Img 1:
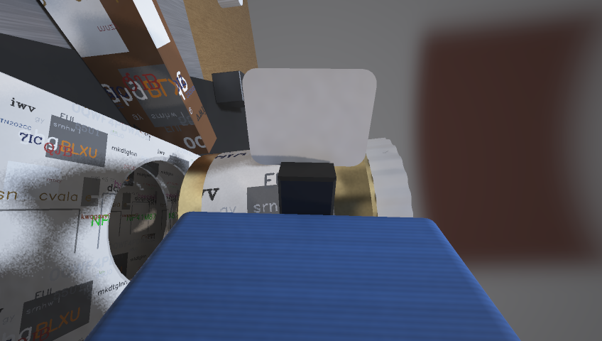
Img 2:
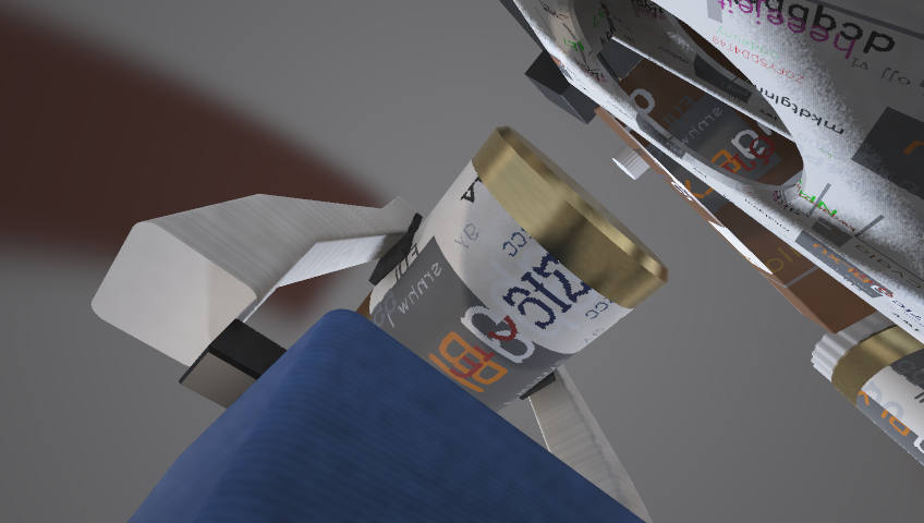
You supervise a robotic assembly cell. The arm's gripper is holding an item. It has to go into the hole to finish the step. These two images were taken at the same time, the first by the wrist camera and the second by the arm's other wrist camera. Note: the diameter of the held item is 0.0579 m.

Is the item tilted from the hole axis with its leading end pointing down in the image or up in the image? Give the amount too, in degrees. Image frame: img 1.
2 degrees down

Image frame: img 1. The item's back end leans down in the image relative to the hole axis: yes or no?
no
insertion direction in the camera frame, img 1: [-0.99, 0.07, 0.08]
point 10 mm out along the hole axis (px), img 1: [185, 217]

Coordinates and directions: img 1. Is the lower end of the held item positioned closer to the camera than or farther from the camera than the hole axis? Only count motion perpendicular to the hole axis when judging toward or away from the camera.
closer

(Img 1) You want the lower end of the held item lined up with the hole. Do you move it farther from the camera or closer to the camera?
farther

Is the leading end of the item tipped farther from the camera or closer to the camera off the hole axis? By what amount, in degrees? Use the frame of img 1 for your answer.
1 degree farther

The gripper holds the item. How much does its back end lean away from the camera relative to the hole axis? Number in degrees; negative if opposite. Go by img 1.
-1
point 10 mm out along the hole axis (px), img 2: [626, 136]
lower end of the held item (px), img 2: [585, 194]
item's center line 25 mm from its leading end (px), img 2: [520, 259]
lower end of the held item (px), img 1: [211, 211]
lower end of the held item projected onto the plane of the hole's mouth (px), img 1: [164, 213]
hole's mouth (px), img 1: [167, 218]
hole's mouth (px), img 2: [662, 100]
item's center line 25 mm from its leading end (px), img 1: [259, 207]
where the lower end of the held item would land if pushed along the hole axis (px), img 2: [671, 111]

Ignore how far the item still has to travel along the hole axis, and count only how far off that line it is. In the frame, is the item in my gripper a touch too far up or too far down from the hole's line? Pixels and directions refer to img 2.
down
